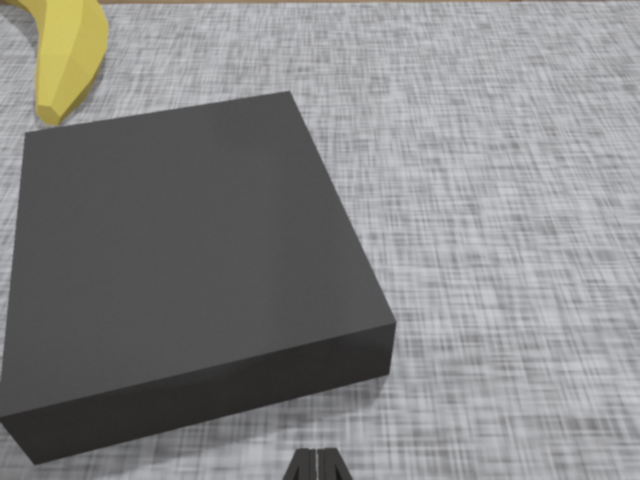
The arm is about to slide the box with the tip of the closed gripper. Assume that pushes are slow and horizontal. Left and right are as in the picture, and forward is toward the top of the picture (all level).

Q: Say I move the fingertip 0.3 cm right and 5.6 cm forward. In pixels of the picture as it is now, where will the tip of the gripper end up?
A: (326, 282)

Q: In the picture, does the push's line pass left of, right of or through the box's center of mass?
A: Right of it

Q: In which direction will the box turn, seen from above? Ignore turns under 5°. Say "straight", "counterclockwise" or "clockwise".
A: counterclockwise

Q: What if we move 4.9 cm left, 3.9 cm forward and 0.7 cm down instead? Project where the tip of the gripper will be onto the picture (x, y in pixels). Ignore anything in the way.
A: (153, 340)
